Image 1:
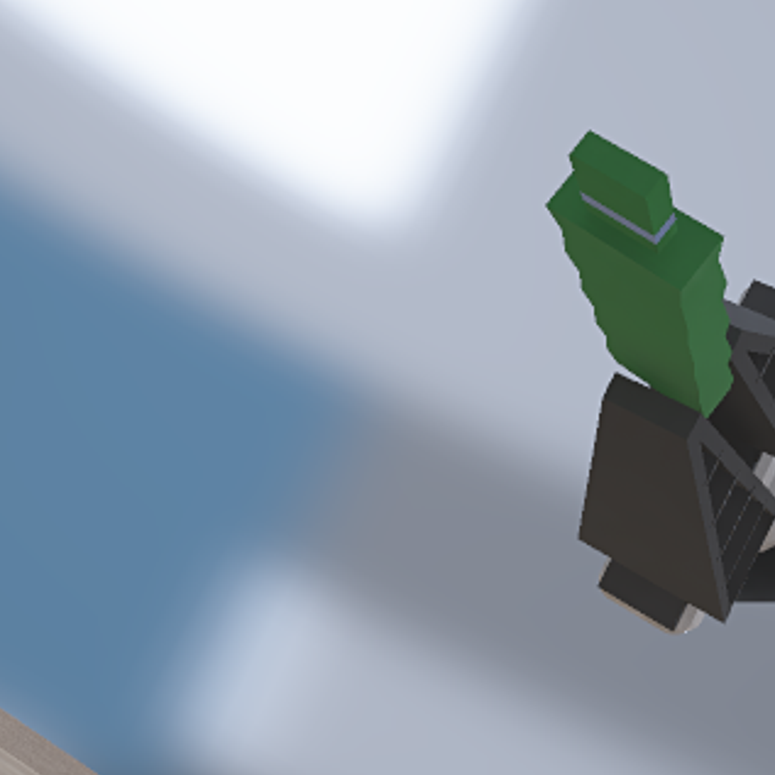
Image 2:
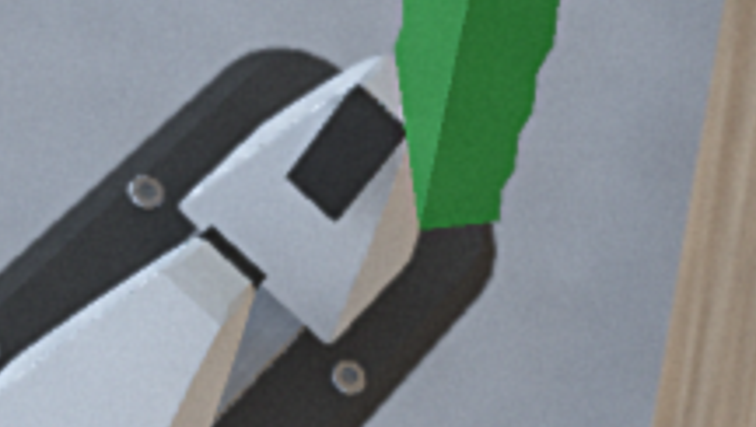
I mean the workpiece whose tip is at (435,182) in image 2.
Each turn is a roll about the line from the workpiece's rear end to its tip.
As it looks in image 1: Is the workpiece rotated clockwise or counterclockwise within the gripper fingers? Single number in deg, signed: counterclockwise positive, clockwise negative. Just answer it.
-10

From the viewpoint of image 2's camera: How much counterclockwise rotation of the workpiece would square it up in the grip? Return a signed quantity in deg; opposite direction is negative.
-10

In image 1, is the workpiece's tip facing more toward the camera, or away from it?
Toward

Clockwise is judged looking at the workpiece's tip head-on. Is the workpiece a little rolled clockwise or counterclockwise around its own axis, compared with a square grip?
Clockwise

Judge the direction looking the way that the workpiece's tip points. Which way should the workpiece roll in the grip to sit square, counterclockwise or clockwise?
Clockwise
